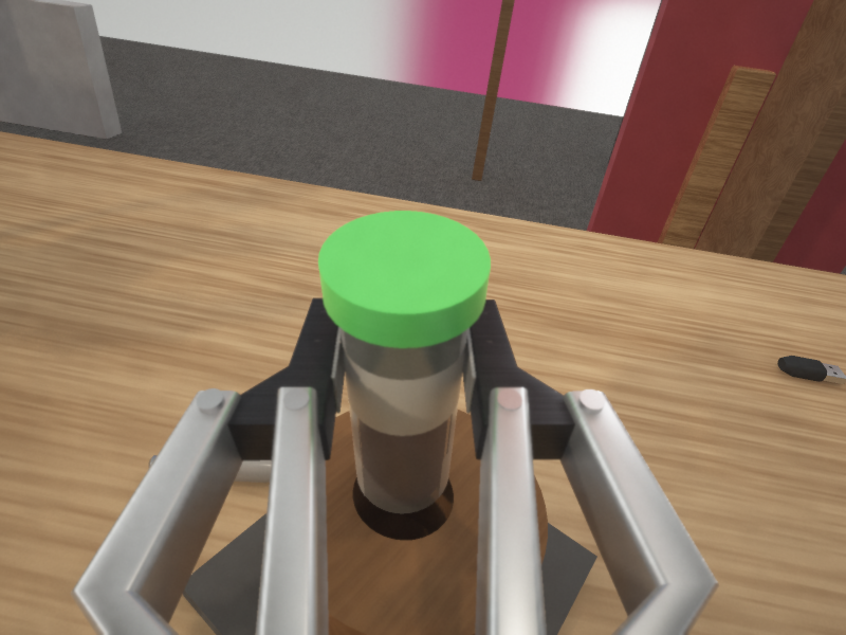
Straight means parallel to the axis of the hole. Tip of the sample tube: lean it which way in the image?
Left
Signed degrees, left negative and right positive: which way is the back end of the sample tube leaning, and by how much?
-4°
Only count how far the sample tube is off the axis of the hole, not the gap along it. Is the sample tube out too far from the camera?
Yes
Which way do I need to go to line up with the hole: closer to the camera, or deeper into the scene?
Closer to the camera.
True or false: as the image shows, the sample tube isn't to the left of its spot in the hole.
False
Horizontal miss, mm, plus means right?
-1 mm
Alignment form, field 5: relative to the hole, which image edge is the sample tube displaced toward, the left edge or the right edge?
Left edge
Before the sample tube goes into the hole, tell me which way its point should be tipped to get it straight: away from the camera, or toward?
Toward
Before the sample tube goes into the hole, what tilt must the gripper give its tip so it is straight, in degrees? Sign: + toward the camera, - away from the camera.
+8°
